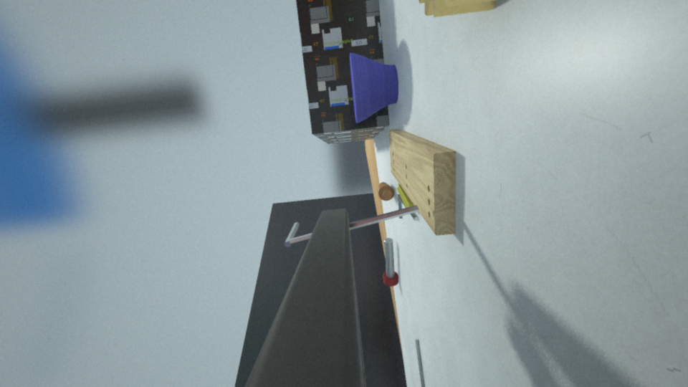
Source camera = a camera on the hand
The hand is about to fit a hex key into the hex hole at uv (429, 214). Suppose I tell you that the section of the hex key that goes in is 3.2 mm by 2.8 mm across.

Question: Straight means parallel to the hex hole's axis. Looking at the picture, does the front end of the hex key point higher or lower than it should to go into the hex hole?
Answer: higher
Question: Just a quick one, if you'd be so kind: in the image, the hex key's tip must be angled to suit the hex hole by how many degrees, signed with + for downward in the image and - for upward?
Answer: +9°
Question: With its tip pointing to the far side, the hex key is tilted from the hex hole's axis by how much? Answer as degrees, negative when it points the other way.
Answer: -5
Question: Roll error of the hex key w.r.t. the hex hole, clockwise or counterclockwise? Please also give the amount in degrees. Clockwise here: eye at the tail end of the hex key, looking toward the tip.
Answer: Hard to tell from this view: somewhere between 31° clockwise and 35° counterclockwise. A closer look or another angle would help.
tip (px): (418, 208)
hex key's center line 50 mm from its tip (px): (314, 235)
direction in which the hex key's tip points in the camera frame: [0.96, -0.27, -0.10]
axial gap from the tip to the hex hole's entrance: 5.3 mm
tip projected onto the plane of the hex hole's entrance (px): (429, 206)
